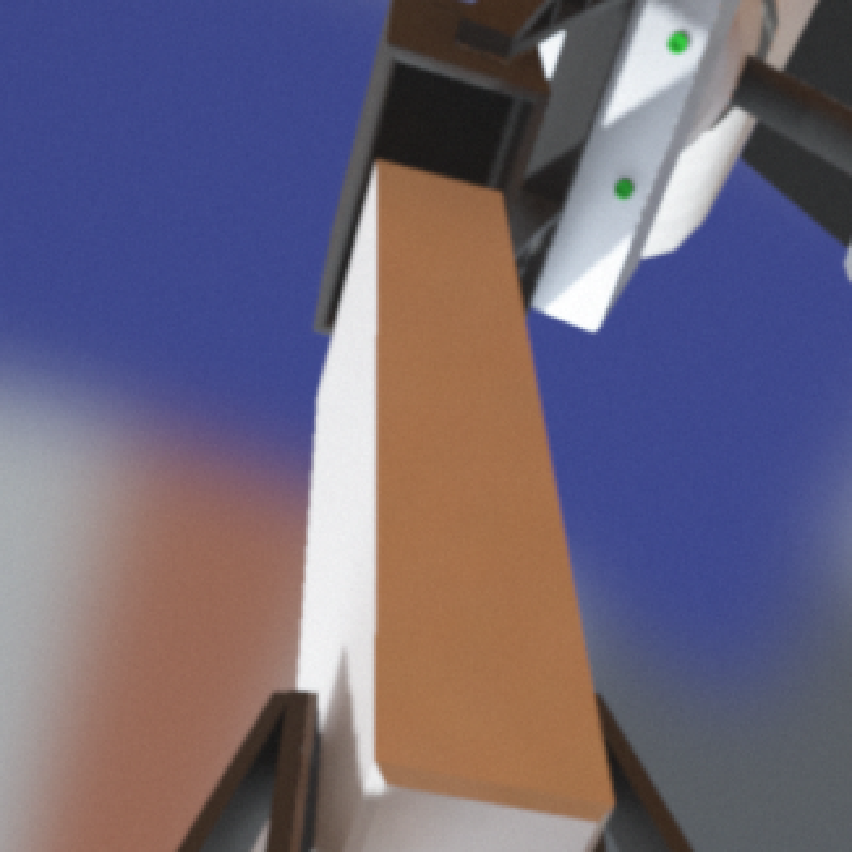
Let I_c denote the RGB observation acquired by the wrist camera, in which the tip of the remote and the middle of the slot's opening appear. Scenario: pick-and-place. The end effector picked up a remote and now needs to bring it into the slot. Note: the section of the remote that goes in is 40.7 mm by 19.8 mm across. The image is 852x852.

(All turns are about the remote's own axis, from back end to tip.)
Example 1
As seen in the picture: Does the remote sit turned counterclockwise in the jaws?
No
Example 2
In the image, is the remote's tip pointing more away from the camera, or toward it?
Away
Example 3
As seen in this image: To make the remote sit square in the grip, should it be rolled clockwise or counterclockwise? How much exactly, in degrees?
15 deg counterclockwise
